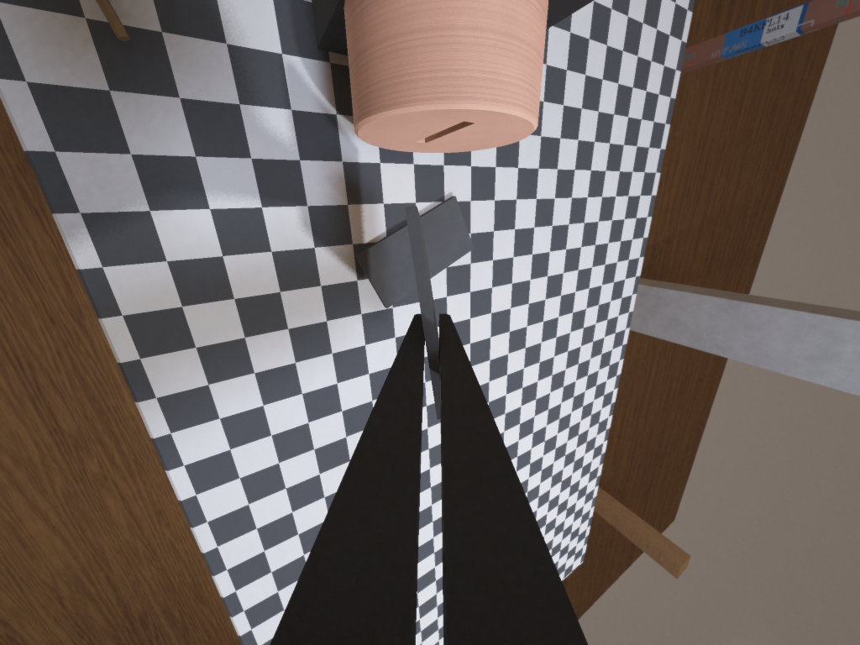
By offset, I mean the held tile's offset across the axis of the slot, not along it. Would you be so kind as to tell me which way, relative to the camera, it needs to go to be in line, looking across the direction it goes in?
Away from the camera
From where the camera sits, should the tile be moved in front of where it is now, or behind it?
behind
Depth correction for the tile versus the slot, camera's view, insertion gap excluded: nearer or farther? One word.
farther
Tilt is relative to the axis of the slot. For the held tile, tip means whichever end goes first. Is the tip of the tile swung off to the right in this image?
No.
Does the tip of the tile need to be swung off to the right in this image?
Yes.
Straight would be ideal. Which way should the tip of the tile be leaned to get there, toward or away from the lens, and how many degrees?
Toward the lens, 10.3°
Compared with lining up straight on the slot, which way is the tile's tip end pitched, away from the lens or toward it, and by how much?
Away from the lens, 10.3°
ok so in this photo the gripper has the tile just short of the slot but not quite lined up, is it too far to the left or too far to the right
too far to the left
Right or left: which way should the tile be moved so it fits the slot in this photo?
right
